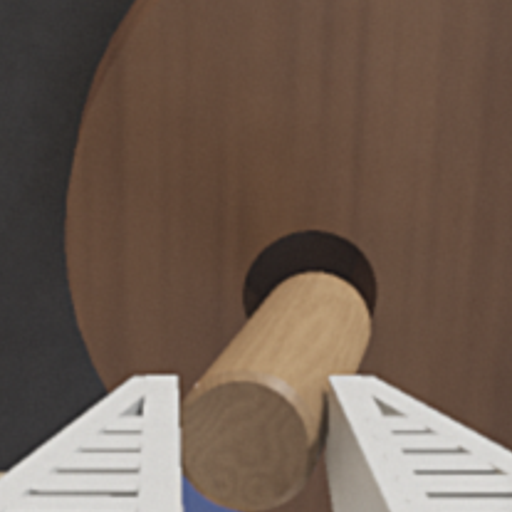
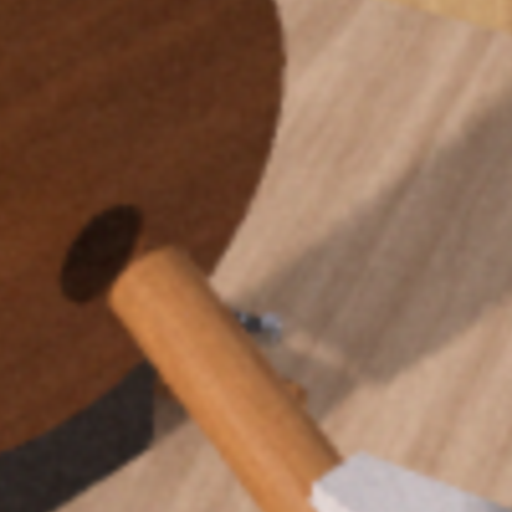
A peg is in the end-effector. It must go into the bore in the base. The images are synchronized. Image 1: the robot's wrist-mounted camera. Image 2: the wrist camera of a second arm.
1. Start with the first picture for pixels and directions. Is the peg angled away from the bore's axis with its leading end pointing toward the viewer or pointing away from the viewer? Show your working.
Leading end at [315, 325]
50 mm back along its center line: [250, 432]
If it were straight, that would be at [367, 508]
The difference has a component of 96.7 px toward the viewer
At about 10.12 px/mm, that's 96.7 / 10.12 = 9.6 mm
Its rear end leans asin(9.6 / 50) = 11° that way, so its leading end points away from the viewer
Answer: away
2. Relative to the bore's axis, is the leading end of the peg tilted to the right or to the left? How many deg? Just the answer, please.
9 deg right
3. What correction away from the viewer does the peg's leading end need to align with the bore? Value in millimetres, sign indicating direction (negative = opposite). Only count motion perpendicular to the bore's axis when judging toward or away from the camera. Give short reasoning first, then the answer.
The first picture: leading end at [315, 325], bore at [309, 294]
The second picture: leading end at [145, 275], bore at [104, 254]
Let g be the gap along the axis, d the offset away from the first picture's camera, and s the offset to the right in the first picture
s ≈ -0.4 mm
In the first picture it looks 3.7 mm out along the axis: 0.32 g + 0.95 d = 3.7
In the second picture it looks 6.4 mm out along the axis: 0.83 g + 0.18 d - 0.52 s = 6.4
Solving: g = 7.1 mm, d = 1.5 mm
Answer: -1.5
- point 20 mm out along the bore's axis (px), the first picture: [326, 350]
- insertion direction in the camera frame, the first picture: [0.05, -0.38, 0.93]
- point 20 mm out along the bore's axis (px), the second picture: [199, 329]
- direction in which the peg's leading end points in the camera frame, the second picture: [-0.52, -0.76, 0.38]
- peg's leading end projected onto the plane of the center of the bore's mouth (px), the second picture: [111, 249]
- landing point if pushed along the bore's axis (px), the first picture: [310, 306]
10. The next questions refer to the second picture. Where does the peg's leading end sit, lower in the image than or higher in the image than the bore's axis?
higher
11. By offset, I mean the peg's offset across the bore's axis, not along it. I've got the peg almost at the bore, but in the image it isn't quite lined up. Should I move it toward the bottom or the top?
bottom
